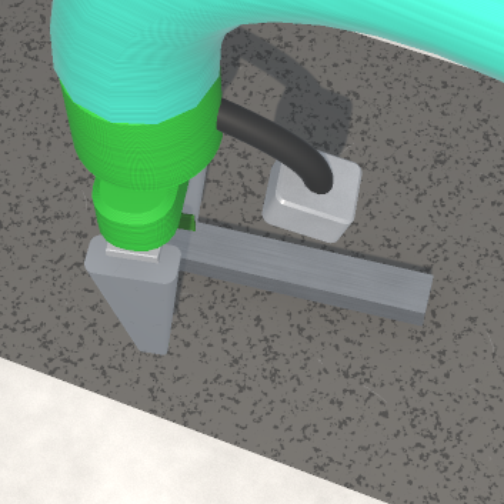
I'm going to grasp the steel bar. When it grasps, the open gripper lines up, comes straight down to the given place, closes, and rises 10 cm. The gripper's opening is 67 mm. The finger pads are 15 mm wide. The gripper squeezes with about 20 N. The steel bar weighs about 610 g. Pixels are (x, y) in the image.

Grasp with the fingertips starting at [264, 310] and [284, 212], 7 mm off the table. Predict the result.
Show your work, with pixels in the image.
Way in: clear.
The fingers overlap it by 9 mm from their tips.
Width at the pads: 26 mm
Once gripped, the pads press on it head-on.
Weight: about 610 g
Center of mass: [273, 265], 1 mm horizontally from the middle of where it's gripped
The pads can hold that.
Answer: It's held firmly, and lifts cleanly.
